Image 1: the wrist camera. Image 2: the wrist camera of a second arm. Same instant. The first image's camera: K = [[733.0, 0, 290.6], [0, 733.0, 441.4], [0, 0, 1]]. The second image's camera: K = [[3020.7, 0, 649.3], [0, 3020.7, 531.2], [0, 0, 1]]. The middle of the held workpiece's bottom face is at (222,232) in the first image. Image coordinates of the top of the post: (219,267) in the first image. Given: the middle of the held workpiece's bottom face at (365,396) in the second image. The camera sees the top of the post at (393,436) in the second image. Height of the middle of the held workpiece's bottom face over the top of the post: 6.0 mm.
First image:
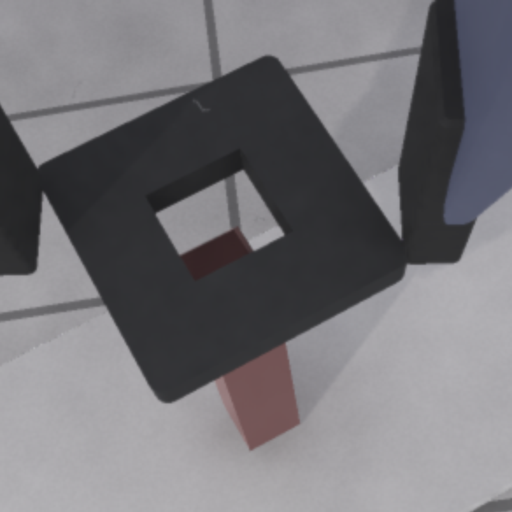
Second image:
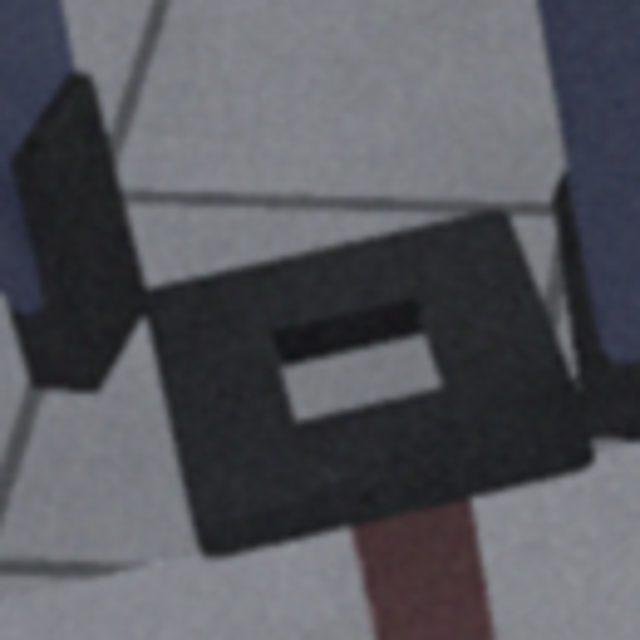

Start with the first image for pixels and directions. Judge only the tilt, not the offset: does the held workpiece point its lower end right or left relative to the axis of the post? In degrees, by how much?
left, 1.4°
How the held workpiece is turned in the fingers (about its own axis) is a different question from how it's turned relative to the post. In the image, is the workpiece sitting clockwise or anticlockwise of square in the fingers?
anticlockwise
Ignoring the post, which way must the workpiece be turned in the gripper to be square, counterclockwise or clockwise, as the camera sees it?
It must be turned clockwise in the gripper.
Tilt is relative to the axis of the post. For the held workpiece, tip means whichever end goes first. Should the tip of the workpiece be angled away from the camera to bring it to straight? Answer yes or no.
no
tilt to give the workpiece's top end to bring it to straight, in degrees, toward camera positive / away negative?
-8.1°
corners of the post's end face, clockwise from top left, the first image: (174,258), (233,229), (264,276), (203,307)
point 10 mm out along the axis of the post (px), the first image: (204,217)
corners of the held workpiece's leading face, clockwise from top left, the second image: (148,327), (512,243), (600,470), (202,566)
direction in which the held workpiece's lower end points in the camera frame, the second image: [0.09, 0.74, 0.67]
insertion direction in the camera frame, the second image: [0.07, 0.64, 0.76]
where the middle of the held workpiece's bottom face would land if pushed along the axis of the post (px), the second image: (375,441)
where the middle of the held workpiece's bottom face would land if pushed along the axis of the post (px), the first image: (229,261)
